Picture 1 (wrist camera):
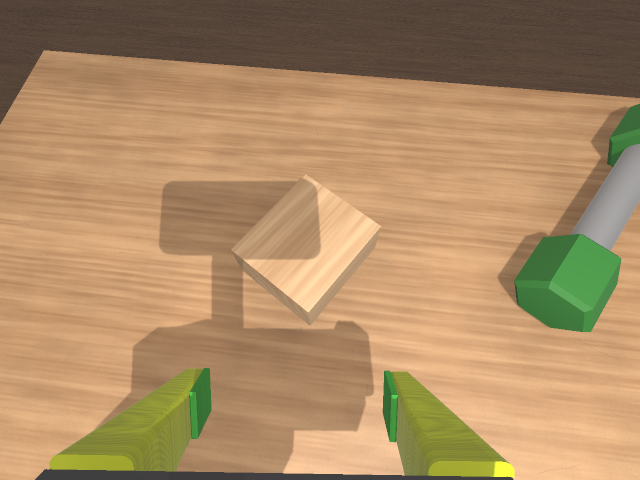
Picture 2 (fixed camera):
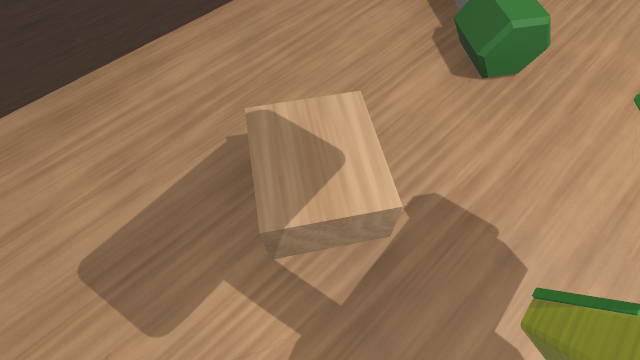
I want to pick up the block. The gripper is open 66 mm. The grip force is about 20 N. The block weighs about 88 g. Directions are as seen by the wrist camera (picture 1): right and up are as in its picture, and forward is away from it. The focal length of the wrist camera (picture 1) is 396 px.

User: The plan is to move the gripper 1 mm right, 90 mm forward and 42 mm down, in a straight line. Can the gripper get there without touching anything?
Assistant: No

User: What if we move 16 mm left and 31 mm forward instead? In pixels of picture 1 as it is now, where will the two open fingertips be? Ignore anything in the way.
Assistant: [195, 363] and [338, 365]
